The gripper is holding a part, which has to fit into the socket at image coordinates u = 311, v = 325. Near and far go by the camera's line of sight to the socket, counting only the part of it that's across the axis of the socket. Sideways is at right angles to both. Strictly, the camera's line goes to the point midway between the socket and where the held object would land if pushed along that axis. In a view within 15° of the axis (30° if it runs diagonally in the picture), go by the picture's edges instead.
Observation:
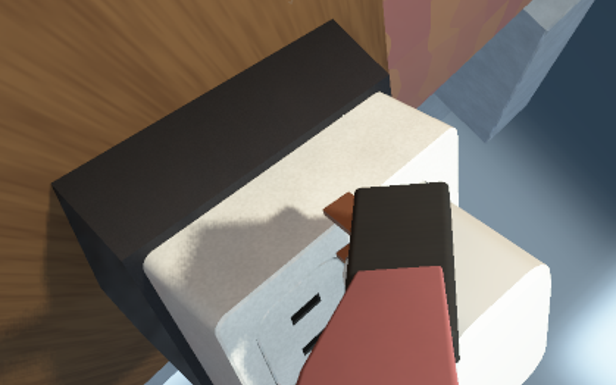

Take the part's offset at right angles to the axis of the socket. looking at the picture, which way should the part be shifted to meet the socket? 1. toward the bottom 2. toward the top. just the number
1
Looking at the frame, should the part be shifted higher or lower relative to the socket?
Lower
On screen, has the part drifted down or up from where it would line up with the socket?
Up
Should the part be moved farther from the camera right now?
Yes
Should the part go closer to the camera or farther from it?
Farther
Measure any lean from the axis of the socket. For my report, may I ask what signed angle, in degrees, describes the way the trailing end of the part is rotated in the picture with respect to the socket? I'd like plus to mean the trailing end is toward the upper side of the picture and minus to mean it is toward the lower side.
-5°
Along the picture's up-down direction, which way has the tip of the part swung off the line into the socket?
Upward
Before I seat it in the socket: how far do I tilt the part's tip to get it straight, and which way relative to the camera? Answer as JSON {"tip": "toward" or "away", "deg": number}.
{"tip": "toward", "deg": 5}
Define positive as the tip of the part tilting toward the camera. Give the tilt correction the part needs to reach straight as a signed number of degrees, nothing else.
5
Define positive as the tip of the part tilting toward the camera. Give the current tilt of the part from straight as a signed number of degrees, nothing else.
-5
